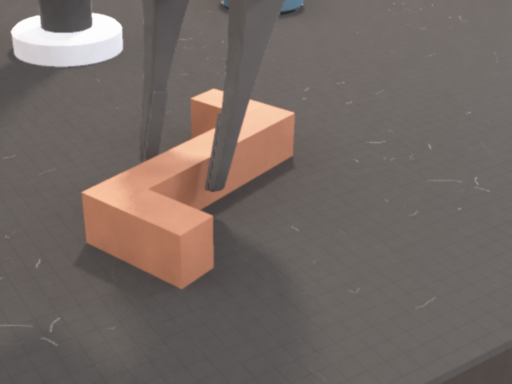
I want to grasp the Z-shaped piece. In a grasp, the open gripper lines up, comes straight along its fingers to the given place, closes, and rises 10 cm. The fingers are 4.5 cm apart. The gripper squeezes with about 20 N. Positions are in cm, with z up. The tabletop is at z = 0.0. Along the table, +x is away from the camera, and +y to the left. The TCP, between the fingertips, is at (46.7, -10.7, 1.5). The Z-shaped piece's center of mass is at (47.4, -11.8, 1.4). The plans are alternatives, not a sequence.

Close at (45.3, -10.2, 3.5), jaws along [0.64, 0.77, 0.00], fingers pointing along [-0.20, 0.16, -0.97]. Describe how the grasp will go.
The fingers miss it, and close on air.

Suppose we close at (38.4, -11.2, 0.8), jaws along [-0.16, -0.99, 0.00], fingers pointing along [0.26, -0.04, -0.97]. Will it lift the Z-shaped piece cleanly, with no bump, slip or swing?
No.

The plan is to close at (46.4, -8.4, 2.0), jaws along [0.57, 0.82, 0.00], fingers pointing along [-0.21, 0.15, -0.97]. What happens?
A finger hits the Z-shaped piece on the way in.

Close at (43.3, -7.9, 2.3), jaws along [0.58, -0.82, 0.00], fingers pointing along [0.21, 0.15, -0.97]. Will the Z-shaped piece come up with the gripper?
No.

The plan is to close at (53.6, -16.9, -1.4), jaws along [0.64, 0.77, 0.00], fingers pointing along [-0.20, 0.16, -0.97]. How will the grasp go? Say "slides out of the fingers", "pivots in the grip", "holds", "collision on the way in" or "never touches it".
collision on the way in
